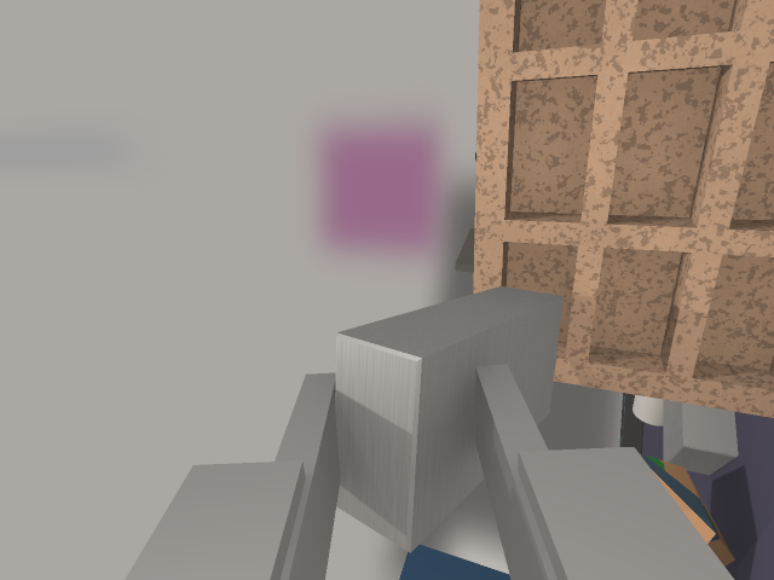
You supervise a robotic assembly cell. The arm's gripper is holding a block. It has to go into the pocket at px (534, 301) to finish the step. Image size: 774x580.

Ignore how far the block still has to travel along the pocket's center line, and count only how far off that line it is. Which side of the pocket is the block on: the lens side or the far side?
the far side
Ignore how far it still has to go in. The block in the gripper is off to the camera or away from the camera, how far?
Away from the camera, 13 mm.
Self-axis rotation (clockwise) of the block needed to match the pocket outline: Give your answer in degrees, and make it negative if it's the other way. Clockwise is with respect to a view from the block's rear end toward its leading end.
1
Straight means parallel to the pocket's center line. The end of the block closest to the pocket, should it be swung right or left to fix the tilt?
It should be swung left.
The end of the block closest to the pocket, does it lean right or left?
It leans right.
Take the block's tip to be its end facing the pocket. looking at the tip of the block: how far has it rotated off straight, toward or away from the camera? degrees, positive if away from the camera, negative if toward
+10°
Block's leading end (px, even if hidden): (525, 348)
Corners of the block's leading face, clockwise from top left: (503, 288), (562, 297), (548, 410), (493, 392)
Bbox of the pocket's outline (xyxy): [498, 241, 578, 359]
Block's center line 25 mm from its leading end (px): (493, 367)
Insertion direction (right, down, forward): [0.39, -0.37, 0.84]
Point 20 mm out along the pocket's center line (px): (528, 327)
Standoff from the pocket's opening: 11 mm
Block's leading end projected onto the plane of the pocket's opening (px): (529, 333)
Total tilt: 20 degrees
